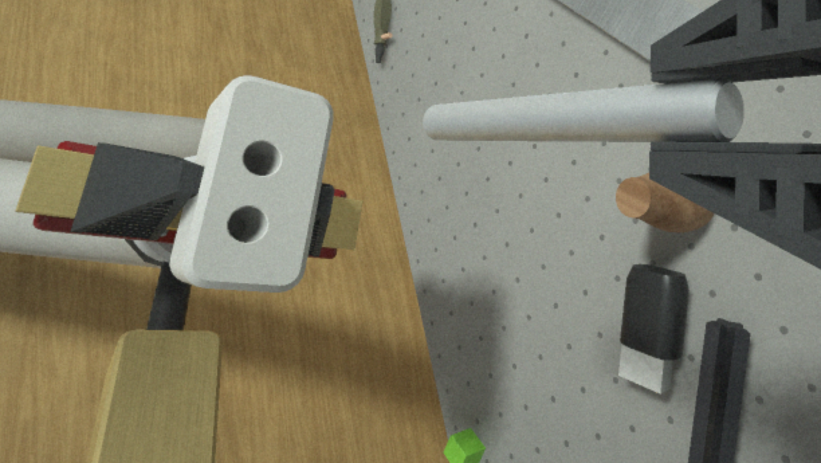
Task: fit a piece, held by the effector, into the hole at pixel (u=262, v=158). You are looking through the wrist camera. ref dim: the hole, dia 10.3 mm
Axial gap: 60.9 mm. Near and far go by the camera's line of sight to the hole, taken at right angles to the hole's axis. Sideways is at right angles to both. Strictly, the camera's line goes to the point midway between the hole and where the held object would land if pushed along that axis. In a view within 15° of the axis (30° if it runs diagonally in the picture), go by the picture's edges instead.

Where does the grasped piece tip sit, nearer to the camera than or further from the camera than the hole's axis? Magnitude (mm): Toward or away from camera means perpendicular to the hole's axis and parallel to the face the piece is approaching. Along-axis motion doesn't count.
further, 23.1 mm

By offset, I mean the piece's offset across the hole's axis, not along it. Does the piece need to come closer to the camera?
Yes.

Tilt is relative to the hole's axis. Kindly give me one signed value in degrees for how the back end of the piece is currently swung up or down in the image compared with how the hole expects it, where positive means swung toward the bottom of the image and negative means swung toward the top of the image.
+9°
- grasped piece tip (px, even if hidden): x=437, y=122
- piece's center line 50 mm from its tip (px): x=590, y=116
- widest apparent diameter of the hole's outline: 37 px
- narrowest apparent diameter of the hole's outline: 34 px
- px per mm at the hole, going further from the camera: 3.6
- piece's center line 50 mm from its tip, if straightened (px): x=584, y=68
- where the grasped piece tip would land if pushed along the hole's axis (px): x=344, y=156
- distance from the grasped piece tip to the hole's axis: 24.9 mm
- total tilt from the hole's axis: 9°
